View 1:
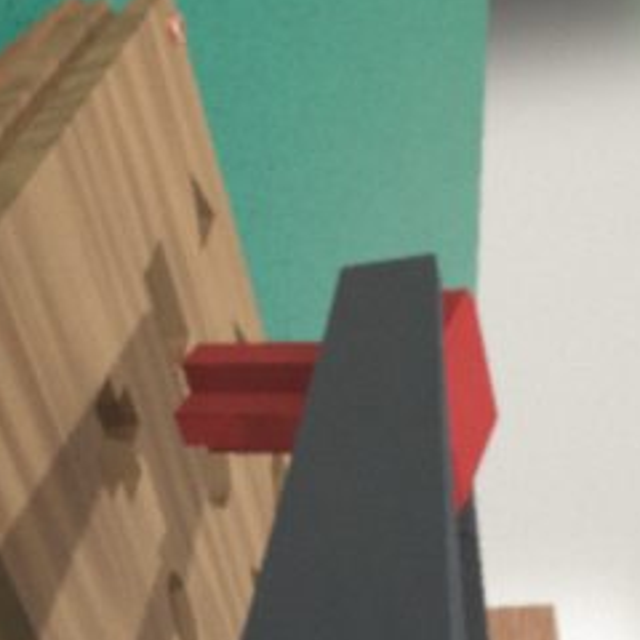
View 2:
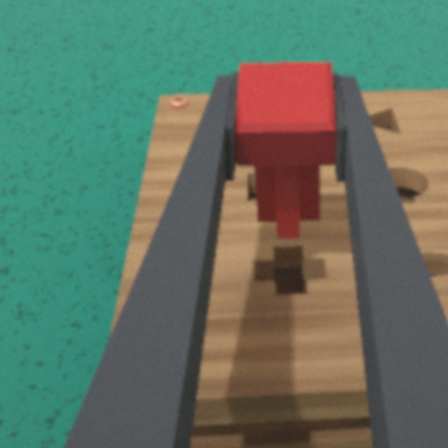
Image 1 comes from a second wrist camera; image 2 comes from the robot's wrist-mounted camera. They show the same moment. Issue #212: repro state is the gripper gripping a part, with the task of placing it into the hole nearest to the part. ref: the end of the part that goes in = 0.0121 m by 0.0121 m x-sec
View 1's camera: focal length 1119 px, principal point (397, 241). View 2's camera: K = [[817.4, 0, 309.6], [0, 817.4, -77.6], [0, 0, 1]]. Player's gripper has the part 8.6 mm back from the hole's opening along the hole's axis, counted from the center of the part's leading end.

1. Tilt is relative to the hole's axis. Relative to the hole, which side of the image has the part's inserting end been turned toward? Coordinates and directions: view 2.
Right
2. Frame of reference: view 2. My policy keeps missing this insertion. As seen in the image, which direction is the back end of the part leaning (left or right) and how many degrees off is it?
Left, 2 degrees
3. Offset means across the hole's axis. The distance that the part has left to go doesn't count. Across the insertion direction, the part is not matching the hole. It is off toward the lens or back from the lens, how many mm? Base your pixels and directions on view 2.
Back from the lens, 5.7 mm.
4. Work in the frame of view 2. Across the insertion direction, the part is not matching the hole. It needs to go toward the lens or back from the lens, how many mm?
Toward the lens, 5.7 mm.
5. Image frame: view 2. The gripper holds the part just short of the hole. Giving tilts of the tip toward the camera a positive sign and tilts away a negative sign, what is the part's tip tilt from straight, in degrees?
-17°
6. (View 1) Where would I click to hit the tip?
(203, 398)
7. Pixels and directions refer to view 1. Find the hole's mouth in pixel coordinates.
(119, 440)
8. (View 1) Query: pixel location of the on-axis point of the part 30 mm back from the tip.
(452, 398)
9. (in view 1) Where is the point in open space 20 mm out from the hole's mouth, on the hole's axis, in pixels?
(296, 415)
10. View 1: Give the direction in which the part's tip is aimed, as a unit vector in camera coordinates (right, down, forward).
[-0.93, 0.05, 0.36]
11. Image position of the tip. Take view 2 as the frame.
(288, 212)
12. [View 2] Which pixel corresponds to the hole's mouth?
(290, 269)
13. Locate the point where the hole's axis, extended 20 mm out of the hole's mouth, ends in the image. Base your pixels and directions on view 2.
(291, 177)
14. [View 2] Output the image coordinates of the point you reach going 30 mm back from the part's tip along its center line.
(285, 99)
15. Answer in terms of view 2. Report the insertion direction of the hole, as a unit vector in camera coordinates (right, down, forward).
[-0.02, 0.96, 0.26]
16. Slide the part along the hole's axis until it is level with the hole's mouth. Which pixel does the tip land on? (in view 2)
(288, 249)
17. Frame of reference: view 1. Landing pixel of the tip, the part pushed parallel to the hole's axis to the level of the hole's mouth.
(130, 408)
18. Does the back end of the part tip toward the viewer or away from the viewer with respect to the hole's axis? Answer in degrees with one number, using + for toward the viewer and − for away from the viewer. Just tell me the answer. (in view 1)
15
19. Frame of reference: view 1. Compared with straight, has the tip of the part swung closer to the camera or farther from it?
farther
